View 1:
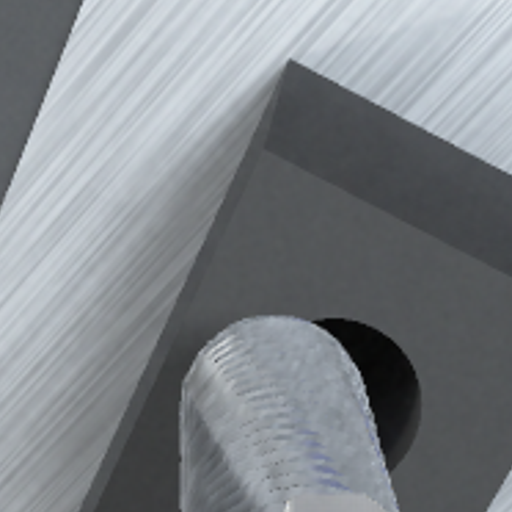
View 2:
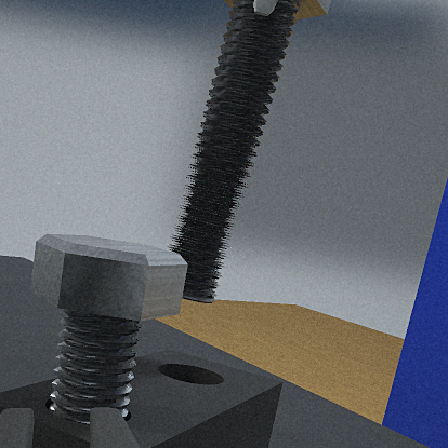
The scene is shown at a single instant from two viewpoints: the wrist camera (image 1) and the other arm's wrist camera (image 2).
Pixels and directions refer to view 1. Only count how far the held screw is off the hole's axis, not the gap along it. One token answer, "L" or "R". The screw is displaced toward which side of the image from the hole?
L
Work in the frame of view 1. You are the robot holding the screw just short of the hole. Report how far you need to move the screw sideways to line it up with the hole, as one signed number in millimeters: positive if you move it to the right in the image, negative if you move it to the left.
+7 mm
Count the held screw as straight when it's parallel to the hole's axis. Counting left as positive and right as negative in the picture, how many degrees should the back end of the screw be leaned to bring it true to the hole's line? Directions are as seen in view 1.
5°
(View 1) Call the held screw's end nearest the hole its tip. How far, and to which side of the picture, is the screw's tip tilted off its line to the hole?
5° to the left
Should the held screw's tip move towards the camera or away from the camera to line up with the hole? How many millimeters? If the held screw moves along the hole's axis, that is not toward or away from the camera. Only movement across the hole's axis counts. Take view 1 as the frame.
Away, 7 mm
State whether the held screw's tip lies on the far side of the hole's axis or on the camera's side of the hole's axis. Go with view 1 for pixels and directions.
Camera's side
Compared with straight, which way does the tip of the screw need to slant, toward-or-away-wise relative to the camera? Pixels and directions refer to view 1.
Toward the camera
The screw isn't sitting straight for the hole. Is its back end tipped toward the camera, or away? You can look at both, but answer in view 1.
Toward
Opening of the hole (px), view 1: [331, 408]
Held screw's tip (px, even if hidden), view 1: [271, 403]
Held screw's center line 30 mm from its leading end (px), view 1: [285, 497]
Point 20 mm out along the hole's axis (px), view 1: [327, 465]
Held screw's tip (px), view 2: [185, 295]
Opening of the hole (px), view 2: [190, 373]
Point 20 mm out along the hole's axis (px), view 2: [202, 313]
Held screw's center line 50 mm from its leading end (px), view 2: [228, 139]
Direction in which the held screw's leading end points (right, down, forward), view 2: [-0.24, 0.94, 0.23]
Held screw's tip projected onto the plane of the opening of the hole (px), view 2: [172, 364]
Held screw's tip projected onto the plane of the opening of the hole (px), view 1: [281, 340]
